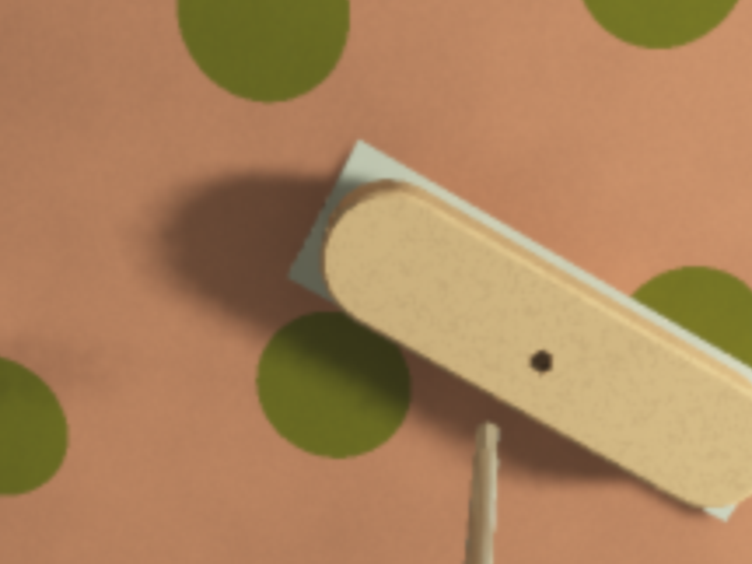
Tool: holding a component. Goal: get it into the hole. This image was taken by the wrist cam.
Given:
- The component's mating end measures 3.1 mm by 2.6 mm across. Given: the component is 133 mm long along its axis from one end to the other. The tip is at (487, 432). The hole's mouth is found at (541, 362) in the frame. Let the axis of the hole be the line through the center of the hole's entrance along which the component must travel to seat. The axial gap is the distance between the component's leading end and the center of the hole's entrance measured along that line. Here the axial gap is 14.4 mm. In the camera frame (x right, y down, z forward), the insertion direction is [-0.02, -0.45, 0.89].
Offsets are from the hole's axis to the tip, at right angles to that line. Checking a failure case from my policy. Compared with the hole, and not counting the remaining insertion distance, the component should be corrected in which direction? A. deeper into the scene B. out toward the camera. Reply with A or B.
B

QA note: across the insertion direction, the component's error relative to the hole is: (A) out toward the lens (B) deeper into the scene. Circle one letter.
B

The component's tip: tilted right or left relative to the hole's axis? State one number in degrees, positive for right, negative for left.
4

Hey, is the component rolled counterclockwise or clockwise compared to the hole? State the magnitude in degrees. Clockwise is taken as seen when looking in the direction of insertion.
Can't tell exactly from this view: somewhere between 23 degrees clockwise and 14 degrees counterclockwise. I'd look again from closer, or from another side.

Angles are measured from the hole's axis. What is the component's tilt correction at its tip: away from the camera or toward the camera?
The tip needs 2° away from the camera.

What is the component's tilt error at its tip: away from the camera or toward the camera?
The tip is off by 2° toward the camera.

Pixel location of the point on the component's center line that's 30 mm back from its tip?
(480, 524)

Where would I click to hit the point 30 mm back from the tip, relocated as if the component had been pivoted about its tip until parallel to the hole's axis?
(495, 513)

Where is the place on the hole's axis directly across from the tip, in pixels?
(547, 392)

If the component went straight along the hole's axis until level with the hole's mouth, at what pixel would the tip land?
(483, 400)
